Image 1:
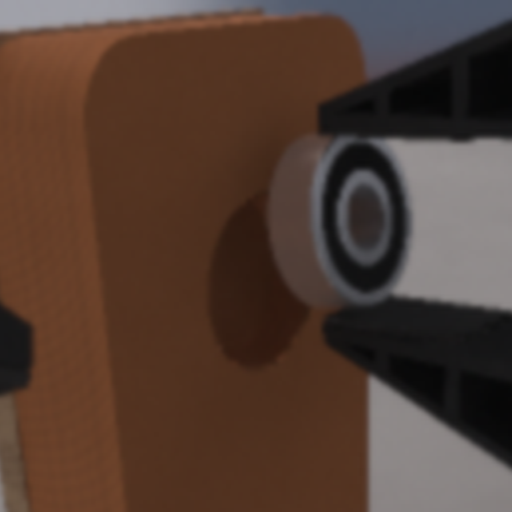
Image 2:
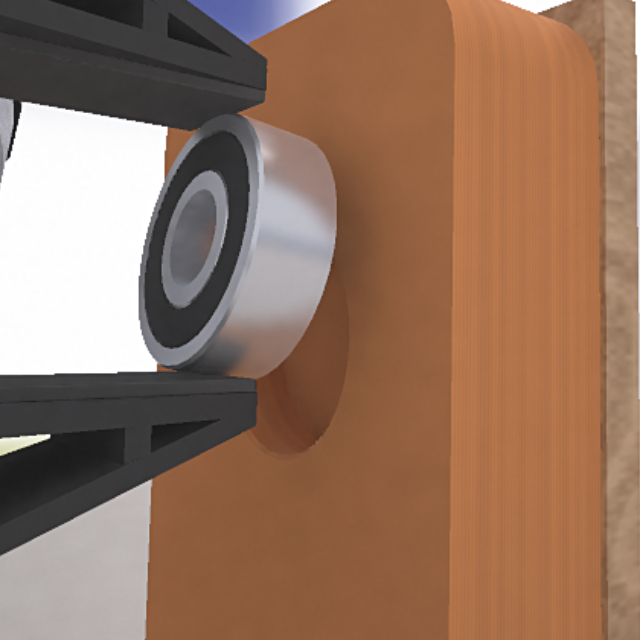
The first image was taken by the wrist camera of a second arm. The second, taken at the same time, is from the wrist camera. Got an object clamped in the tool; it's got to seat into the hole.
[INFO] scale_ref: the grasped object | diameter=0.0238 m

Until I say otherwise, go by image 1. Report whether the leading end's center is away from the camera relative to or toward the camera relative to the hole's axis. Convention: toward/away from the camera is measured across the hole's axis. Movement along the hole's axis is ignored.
away
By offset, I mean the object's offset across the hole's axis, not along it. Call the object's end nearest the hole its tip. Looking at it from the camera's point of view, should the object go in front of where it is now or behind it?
front
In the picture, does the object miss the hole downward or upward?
It misses upward in the picture.
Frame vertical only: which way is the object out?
Toward the top
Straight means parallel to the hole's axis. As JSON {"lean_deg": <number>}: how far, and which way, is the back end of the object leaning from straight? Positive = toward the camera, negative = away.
{"lean_deg": 3.0}
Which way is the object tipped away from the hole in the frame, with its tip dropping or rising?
dropping
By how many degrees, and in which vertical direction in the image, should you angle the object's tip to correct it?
8.8° up
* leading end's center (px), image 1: [322, 222]
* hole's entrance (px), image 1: [264, 283]
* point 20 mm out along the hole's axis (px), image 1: [383, 299]
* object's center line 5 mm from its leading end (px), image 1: [351, 219]
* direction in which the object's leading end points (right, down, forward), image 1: [-0.76, -0.09, 0.65]
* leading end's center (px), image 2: [264, 256]
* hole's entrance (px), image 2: [279, 337]
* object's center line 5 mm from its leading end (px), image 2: [217, 243]
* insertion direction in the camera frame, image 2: [0.76, 0.06, 0.64]
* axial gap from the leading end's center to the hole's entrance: 6 mm
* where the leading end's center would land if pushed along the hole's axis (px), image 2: [315, 260]
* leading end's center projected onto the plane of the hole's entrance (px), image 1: [289, 219]
